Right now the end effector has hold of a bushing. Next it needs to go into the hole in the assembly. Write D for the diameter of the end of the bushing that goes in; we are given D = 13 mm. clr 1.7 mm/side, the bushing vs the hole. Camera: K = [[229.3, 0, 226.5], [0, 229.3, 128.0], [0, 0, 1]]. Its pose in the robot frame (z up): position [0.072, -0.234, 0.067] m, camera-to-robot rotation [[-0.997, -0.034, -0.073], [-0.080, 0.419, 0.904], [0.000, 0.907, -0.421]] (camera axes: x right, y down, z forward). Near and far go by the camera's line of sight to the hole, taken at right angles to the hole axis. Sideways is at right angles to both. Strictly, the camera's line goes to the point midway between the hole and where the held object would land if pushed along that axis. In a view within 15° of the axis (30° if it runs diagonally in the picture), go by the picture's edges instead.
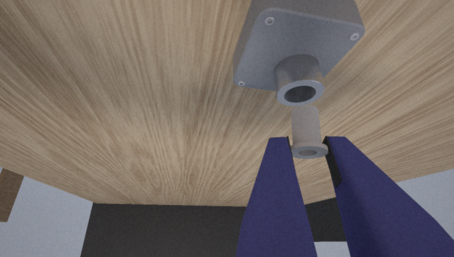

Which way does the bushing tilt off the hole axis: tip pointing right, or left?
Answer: right

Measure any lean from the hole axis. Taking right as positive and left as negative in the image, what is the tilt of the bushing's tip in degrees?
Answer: 4°

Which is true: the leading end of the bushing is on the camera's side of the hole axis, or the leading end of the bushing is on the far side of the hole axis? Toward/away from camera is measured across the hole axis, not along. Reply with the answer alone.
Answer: camera's side

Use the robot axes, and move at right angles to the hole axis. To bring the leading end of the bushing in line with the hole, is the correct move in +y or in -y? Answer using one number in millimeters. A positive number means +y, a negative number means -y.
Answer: 2.8

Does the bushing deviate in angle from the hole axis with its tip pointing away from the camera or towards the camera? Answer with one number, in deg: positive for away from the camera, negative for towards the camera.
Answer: 2

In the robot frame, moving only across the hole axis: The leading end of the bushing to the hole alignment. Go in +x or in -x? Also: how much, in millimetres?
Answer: -x, 0.2 mm

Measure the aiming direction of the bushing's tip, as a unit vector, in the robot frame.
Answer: [-0.08, 0.00, -1.00]

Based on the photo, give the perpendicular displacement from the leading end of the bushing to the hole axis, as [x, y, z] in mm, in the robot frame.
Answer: [-0.2, 2.8, 0.0]
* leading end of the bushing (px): (304, 111)
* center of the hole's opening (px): (299, 94)
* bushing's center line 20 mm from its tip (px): (307, 148)
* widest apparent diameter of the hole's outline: 32 px
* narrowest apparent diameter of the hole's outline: 16 px
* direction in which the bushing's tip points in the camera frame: [0.08, -0.90, 0.42]

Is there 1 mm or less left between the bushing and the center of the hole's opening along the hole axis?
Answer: no
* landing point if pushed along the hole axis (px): (301, 91)
